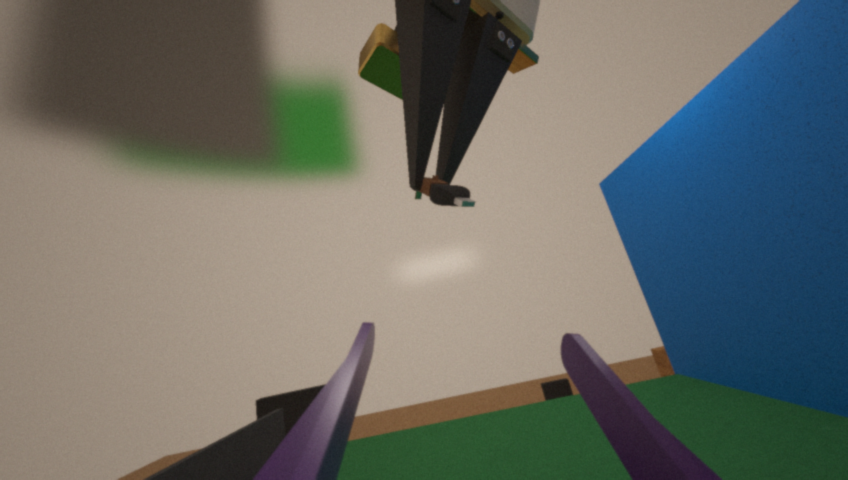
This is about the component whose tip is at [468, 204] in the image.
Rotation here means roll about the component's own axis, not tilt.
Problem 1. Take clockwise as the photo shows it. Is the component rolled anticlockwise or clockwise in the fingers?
anticlockwise
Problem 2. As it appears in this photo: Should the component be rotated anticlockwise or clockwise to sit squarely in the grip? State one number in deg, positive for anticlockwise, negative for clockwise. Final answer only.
-13
